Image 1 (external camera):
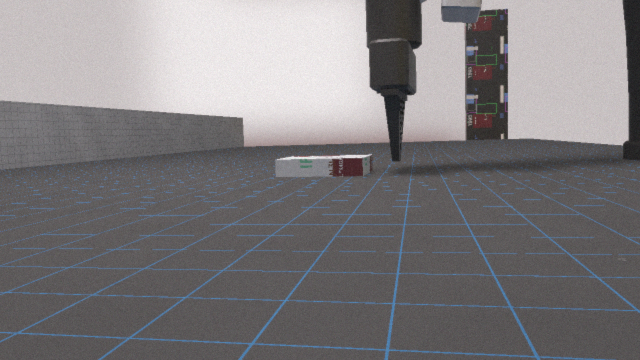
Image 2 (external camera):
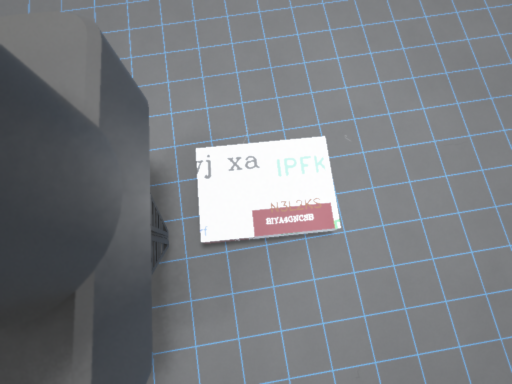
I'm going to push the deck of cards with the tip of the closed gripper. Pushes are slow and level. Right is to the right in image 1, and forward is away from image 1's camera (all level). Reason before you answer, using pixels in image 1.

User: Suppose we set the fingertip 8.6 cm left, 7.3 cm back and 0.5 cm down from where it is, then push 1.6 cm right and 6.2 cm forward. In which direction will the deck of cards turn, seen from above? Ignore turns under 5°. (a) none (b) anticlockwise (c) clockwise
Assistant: Center of mass: [325, 165]
Path: [308, 175] to [326, 169]
Looking along the push, its line passes 0.1 cm right of the center of mass.
That leaves almost no lever to turn it.
Answer: a
